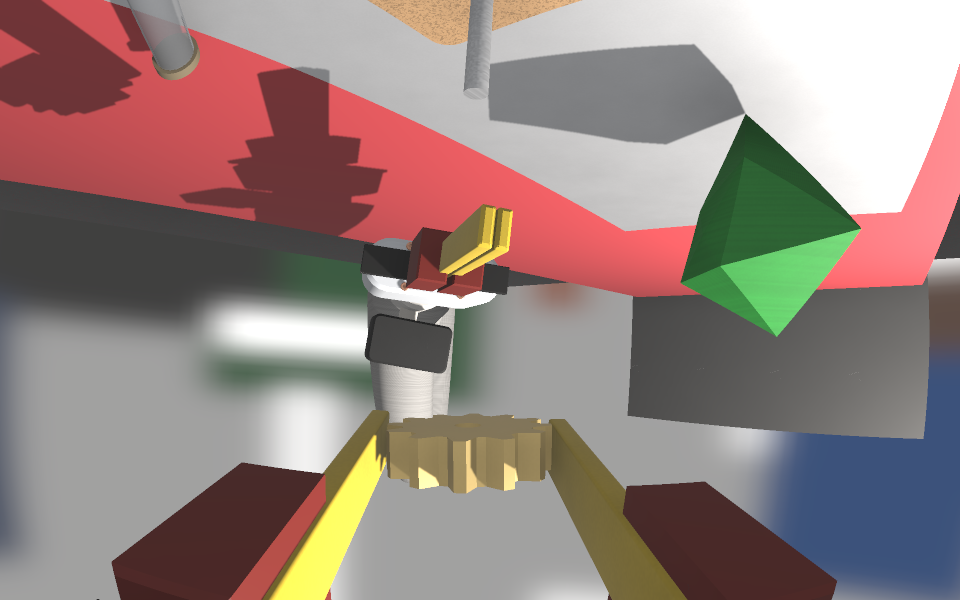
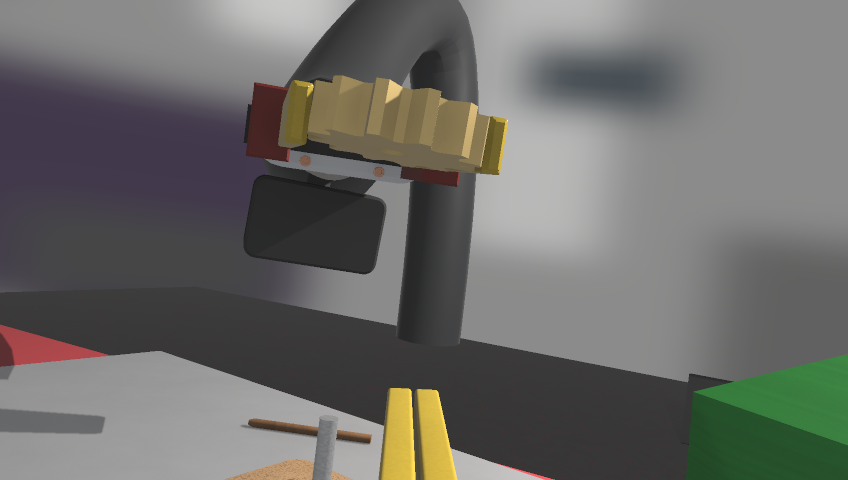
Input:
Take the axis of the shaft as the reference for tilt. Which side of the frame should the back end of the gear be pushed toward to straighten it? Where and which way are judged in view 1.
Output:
Left

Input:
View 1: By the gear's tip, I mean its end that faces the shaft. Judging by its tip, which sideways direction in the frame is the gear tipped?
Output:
Left

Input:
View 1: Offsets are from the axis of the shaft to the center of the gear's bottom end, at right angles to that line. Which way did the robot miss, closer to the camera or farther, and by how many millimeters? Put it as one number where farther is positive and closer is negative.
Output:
+35.5 mm

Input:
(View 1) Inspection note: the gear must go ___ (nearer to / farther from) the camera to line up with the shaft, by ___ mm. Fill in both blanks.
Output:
Nearer to, 35.5 mm

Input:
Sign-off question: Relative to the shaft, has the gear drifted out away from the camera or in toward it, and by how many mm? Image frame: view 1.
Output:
Out away from the camera, 35.5 mm

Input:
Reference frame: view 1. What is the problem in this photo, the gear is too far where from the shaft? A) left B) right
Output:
B
